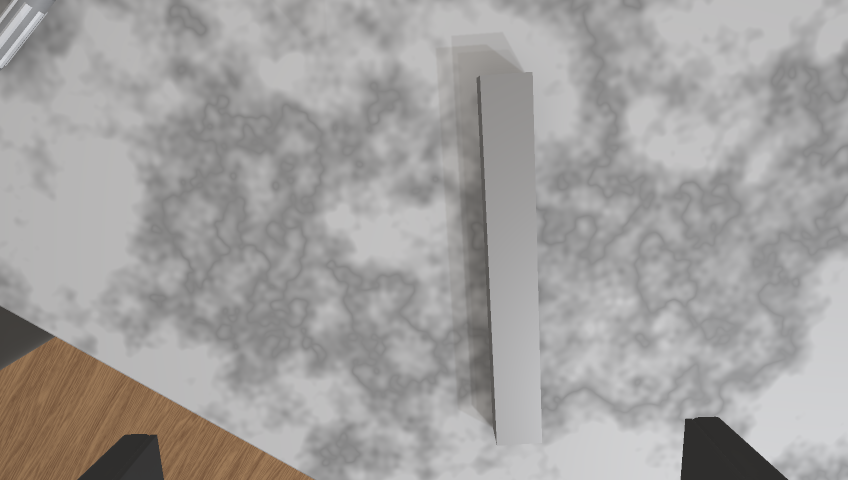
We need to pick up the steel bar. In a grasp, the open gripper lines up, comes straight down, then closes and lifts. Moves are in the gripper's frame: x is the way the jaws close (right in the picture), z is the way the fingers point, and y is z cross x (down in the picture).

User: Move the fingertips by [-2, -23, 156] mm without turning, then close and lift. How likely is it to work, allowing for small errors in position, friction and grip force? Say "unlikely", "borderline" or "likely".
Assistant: unlikely

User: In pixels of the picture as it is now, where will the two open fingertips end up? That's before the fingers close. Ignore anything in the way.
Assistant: [305, 223] and [528, 216]

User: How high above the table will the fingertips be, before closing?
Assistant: 13 mm
